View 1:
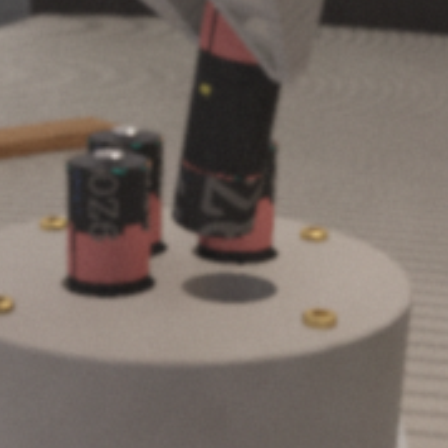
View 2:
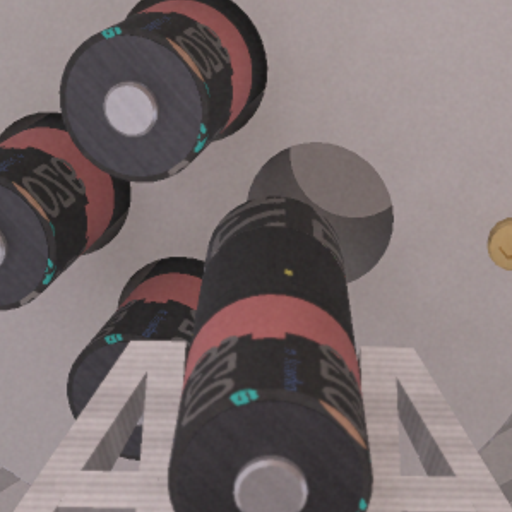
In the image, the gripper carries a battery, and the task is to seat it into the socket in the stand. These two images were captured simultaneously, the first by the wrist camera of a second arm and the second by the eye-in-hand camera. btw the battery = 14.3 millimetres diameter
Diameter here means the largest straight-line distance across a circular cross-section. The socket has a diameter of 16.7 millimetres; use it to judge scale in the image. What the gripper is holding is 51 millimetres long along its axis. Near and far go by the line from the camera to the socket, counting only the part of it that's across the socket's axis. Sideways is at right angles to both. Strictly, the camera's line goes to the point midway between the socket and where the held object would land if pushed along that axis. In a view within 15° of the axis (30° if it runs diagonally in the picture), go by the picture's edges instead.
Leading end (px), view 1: (212, 223)
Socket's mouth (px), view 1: (229, 287)
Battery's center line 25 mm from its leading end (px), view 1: (237, 83)
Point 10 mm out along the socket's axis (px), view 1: (231, 231)
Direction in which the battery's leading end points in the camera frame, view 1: [-0.18, 0.83, 0.53]
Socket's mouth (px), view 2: (319, 216)
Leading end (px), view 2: (275, 261)
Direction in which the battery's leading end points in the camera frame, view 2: [-0.07, -0.43, 0.90]
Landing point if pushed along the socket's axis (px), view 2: (293, 230)
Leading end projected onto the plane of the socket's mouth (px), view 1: (210, 285)
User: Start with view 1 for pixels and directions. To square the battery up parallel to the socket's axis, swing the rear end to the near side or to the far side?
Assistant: Far side
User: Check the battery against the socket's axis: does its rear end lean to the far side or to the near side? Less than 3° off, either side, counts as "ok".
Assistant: Near side
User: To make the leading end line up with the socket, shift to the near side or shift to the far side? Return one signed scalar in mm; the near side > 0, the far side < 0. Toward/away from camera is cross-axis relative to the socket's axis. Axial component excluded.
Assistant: 1
